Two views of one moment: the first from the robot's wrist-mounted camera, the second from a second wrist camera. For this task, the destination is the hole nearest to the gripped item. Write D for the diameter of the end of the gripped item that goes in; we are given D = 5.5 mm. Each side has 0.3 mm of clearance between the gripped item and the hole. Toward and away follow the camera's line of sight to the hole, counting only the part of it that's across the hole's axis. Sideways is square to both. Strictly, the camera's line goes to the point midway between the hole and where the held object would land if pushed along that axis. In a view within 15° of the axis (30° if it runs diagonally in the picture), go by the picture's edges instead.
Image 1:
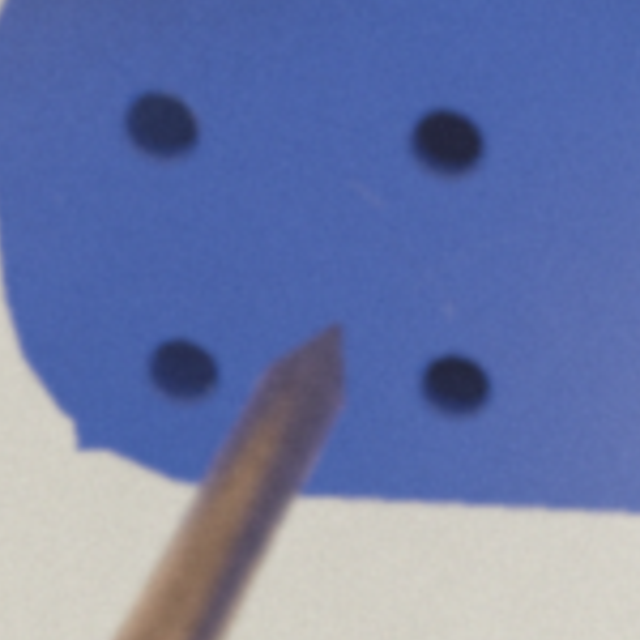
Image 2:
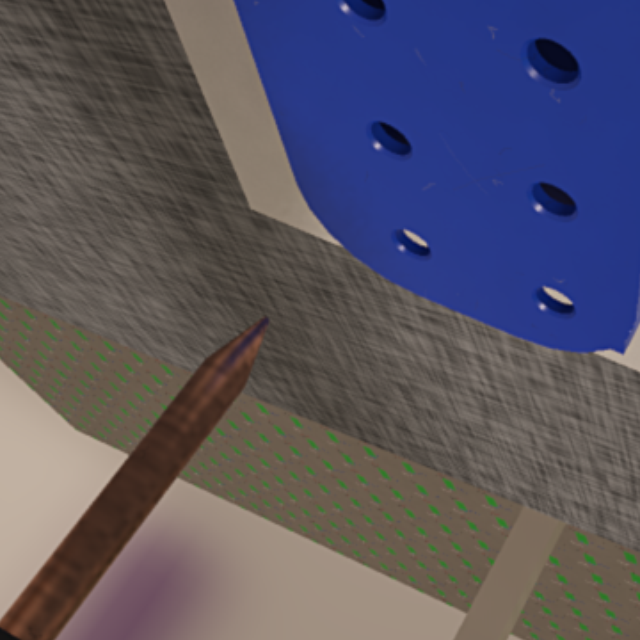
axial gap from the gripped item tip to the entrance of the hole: 29 mm
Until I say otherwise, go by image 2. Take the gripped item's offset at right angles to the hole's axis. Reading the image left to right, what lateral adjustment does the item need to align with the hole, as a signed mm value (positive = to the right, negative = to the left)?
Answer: -1 mm
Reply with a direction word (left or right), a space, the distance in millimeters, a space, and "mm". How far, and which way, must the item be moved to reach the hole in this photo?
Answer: left 1 mm
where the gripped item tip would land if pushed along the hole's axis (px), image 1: (443, 151)
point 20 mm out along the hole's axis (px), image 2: (305, 256)
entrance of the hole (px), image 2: (389, 141)
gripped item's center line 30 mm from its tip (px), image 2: (100, 534)
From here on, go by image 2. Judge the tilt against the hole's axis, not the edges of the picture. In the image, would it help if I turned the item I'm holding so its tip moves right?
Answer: No
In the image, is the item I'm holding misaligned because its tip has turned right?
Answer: Yes
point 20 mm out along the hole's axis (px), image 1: (377, 257)
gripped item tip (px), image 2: (266, 318)
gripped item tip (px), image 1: (336, 327)
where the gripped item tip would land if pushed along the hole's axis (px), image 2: (393, 143)
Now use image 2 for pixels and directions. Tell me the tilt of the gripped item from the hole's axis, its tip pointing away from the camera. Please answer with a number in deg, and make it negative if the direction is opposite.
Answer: +2
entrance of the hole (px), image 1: (445, 144)
